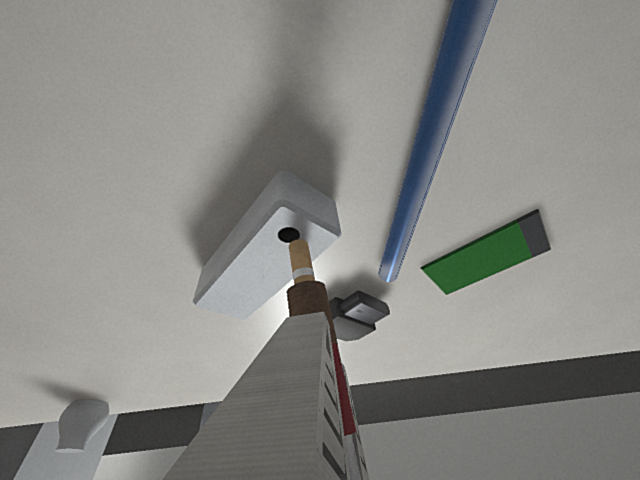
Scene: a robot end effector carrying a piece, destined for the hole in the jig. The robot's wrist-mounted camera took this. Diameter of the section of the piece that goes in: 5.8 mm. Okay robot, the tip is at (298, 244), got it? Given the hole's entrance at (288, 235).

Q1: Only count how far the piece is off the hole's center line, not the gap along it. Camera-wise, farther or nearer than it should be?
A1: Farther

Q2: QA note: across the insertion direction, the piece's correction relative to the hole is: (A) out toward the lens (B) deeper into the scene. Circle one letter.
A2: A

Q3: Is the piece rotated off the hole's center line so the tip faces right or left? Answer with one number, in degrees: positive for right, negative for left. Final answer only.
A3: -7

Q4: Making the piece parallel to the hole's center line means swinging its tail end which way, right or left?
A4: left

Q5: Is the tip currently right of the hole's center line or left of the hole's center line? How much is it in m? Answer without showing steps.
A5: 0.0027 m right

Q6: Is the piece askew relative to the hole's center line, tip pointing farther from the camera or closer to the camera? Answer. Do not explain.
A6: closer
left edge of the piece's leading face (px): (288, 246)
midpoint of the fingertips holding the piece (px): (319, 348)
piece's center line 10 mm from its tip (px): (303, 275)
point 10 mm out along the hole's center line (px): (288, 262)
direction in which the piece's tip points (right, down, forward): [-0.19, -0.81, 0.56]

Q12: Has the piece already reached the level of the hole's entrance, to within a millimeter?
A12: yes
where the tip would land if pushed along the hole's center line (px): (298, 243)
